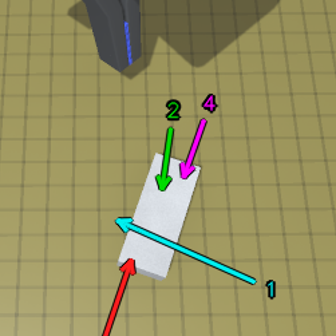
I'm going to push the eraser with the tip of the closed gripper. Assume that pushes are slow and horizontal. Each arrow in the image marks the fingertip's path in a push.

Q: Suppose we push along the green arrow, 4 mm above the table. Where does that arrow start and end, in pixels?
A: From [170, 129] to [162, 188]

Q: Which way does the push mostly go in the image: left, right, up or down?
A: down

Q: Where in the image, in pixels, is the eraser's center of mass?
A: [158, 216]

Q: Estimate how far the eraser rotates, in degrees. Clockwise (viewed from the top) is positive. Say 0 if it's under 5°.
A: 0
